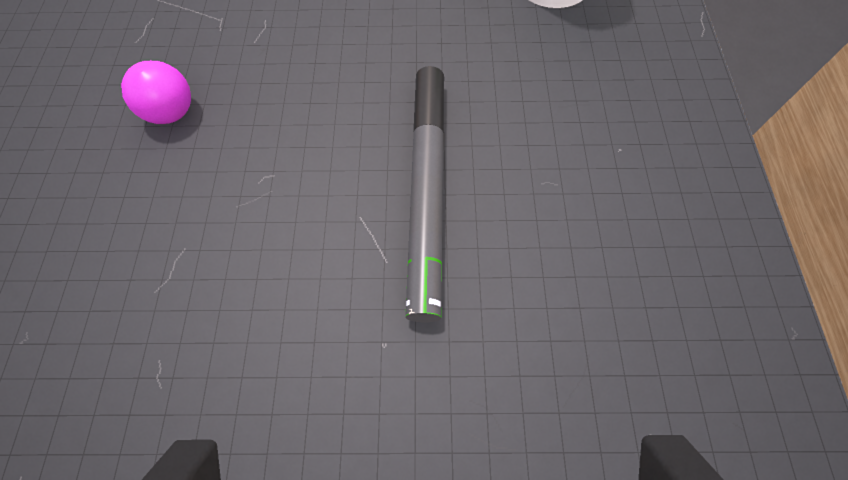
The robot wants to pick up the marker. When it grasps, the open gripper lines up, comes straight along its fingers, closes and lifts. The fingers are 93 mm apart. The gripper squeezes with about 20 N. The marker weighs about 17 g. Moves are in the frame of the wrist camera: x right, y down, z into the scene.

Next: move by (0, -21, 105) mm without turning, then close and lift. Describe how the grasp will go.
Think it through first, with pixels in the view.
Open fingertips: (322, 303) and (530, 301)
Their height above the table: 10 mm
Way in: clear.
The fingers overlap it by 9 mm from their tips.
Width at the pads: 15 mm
Once gripped, the pads press on it head-on.
Weight: about 17 g
Center of mass: (427, 182)
The pads can hold that.
Answer: It's held firmly, and lifts cleanly.

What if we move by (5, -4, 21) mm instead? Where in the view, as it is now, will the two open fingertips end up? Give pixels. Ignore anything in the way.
(273, 413) and (621, 409)

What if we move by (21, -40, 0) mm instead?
(316, 283) and (735, 278)

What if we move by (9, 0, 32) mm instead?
(298, 411) and (617, 408)

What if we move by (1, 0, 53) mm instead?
(292, 389) and (568, 386)

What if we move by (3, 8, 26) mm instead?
(273, 447) and (607, 444)

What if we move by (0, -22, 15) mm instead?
(243, 349) and (610, 345)
